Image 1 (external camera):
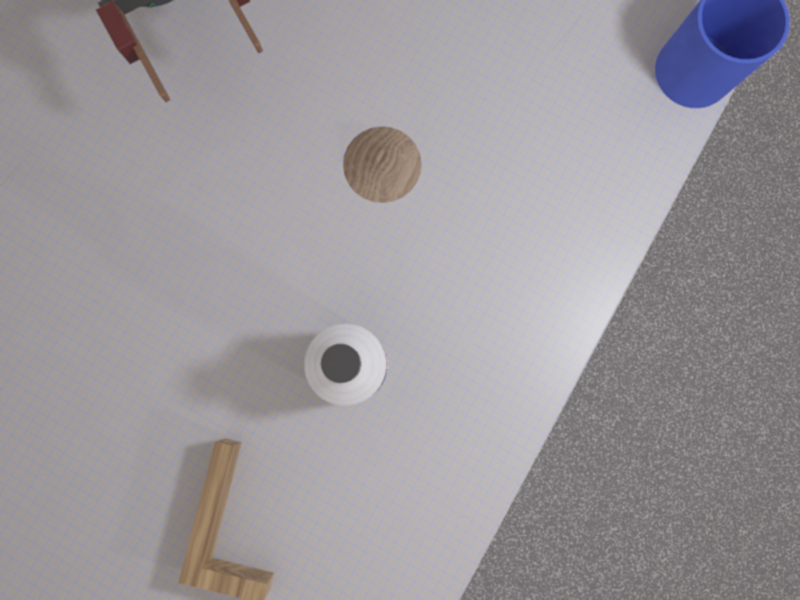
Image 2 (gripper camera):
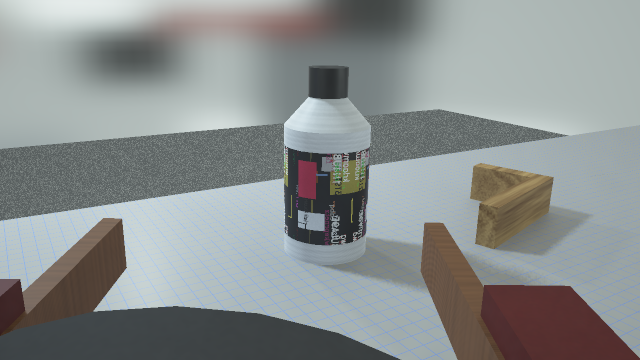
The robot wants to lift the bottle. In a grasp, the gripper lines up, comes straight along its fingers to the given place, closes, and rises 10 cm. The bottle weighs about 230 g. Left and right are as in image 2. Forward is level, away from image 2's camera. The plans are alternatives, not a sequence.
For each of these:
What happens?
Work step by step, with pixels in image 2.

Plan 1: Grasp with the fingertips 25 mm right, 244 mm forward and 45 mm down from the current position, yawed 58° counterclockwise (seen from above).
Open fingertips: (308, 178) and (360, 155)
Their height above the table: 64 mm
Way in: clear.
The fingers overlap it by 24 mm from their tips.
Width at the pads: 58 mm
Once gripped, the pads press on it about 15° from head-on.
Weight: about 230 g
Center of mass: (326, 177)
The pads can hold that.
Answer: It's held firmly, and lifts cleanly.

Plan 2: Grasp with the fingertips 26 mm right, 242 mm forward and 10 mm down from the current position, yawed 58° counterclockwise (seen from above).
Open fingertips: (311, 128) and (364, 112)
Their height above the table: 99 mm
Way in: clear.
The fingers overlap it by 21 mm from their tips.
Width at the pads: 57 mm
Once gripped, the pads press on it about 25° from head-on.
Weight: about 230 g
Center of mass: (326, 177)
The pads can hold that.
Answer: It's held firmly, and lifts cleanly.
